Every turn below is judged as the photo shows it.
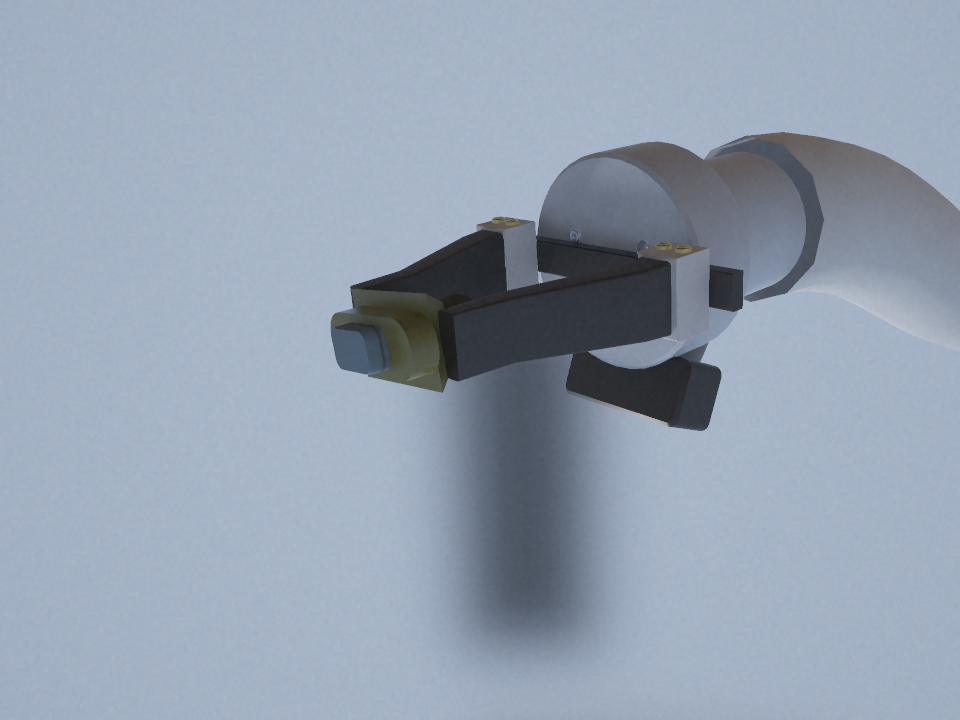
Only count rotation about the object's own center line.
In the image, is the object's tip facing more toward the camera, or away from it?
Toward
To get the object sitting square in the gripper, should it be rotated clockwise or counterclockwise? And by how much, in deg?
8° clockwise
